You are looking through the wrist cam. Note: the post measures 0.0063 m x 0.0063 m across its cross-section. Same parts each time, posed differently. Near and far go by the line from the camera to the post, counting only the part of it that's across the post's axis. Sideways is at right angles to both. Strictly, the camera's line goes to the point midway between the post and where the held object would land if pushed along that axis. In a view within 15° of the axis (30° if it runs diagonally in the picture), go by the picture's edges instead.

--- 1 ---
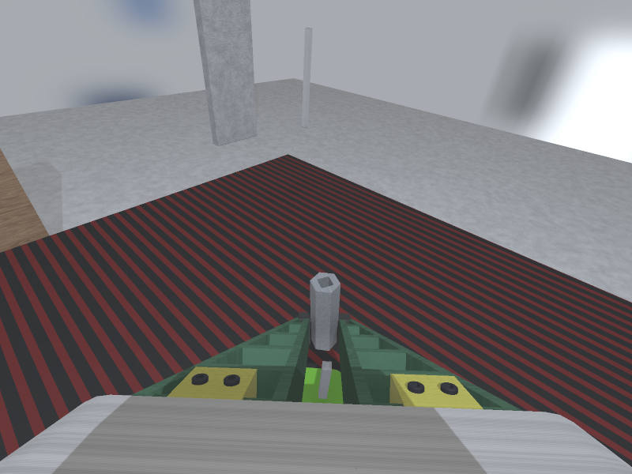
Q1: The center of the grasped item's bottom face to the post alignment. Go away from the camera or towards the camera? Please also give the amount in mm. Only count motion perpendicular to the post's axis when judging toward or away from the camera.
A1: away, 2 mm
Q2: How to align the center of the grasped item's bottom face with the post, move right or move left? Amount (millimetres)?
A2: right, 4 mm
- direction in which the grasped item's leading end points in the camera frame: [0.00, 0.80, 0.60]
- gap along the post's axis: 29 mm

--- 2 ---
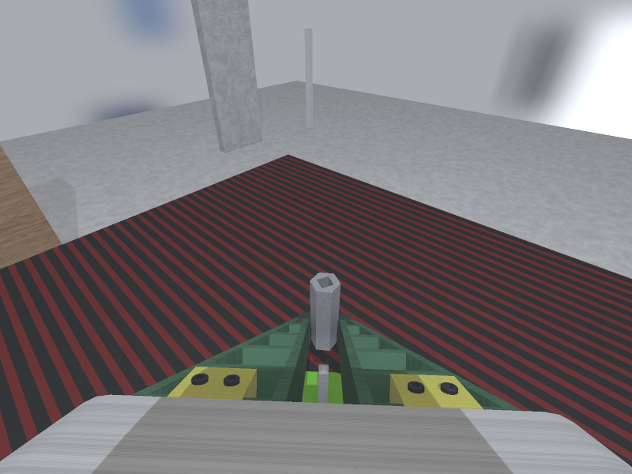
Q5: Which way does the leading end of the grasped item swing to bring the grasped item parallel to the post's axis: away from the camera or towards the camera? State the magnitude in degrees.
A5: 0.0°
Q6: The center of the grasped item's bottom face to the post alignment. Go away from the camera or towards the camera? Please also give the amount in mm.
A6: towards, 5 mm
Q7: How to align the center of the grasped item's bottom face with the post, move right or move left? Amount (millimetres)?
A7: 0 mm
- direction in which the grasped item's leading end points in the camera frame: [0.00, 0.80, 0.60]
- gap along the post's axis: 21 mm

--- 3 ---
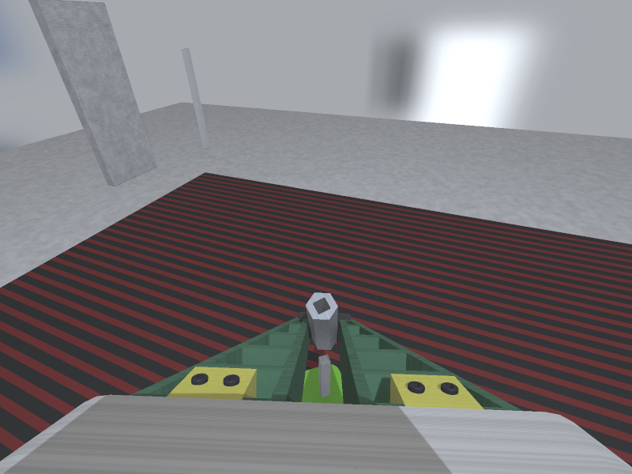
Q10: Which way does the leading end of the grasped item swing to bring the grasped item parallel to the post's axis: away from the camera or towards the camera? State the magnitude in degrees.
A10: towards, 19.6°
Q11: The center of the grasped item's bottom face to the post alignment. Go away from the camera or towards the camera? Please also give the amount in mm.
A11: towards, 2 mm
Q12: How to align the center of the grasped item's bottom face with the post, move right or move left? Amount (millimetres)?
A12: 0 mm
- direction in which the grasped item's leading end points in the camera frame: [0.05, 0.59, 0.81]
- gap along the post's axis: 17 mm

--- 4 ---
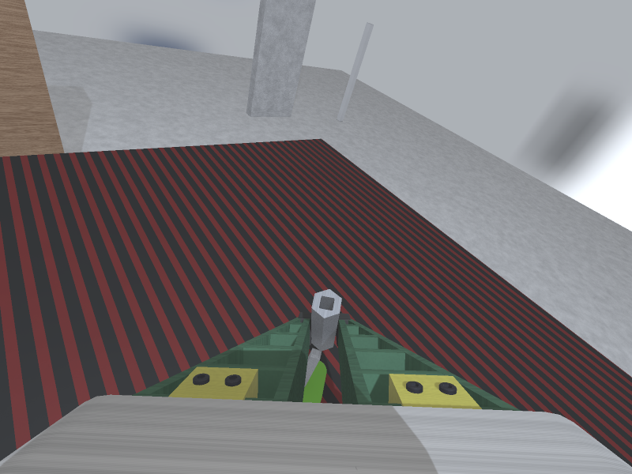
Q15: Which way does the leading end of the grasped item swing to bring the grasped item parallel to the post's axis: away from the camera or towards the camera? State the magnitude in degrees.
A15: towards, 17.5°
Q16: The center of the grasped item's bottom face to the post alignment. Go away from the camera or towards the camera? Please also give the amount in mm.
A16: towards, 2 mm
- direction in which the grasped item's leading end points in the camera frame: [-0.02, 0.61, 0.79]
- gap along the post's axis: 13 mm

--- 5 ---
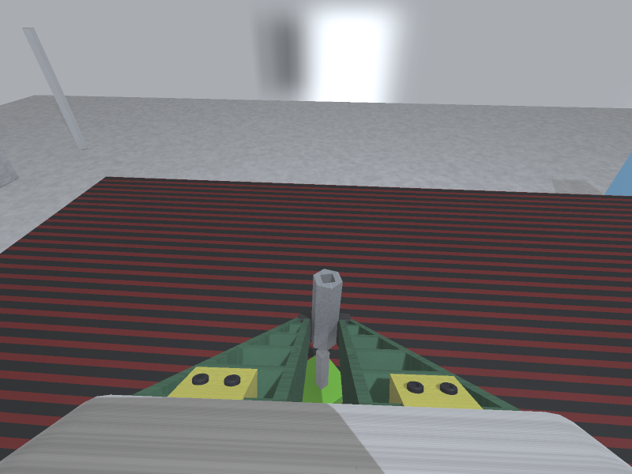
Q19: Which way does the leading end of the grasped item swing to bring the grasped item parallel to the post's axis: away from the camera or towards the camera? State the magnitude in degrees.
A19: away, 3.9°
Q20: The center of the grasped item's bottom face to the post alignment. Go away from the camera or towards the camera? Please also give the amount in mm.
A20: 0 mm
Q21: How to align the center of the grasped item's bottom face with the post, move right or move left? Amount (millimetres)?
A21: 0 mm
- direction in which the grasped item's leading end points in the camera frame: [-0.03, 0.84, 0.55]
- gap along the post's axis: 11 mm

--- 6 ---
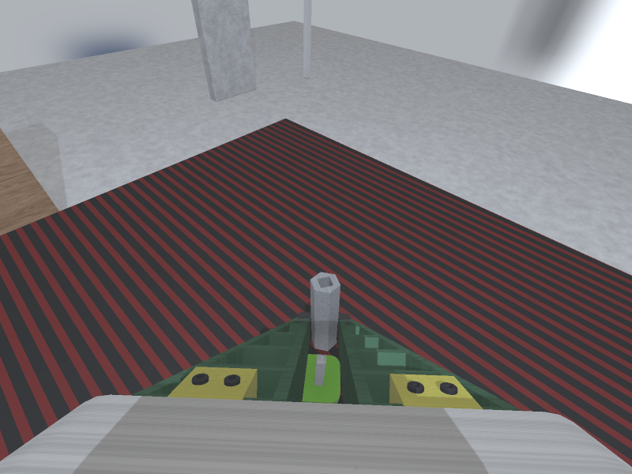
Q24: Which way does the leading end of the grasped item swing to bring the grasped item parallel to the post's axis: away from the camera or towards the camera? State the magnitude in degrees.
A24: away, 7.8°
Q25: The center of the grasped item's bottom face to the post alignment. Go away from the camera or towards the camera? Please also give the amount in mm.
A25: away, 1 mm
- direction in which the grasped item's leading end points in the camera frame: [0.00, 0.80, 0.60]
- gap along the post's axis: 28 mm

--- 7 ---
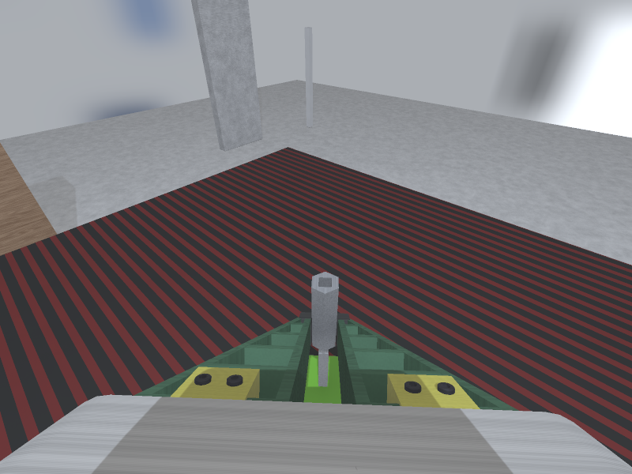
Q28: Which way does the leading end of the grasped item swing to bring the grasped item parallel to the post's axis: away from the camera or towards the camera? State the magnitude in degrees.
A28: 0.0°
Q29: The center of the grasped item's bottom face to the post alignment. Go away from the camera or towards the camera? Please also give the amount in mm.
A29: 0 mm
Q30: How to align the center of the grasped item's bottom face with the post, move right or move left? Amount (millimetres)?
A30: 0 mm
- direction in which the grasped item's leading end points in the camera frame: [0.00, 0.80, 0.60]
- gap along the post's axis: 8 mm

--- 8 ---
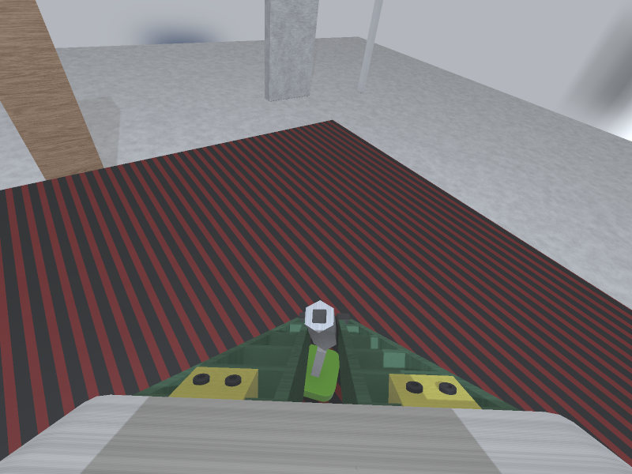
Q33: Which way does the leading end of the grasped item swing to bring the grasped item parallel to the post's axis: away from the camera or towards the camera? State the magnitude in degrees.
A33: towards, 19.4°
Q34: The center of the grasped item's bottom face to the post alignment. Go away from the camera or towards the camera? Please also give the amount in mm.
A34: away, 2 mm
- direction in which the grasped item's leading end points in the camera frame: [0.08, 0.49, 0.87]
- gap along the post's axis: 15 mm
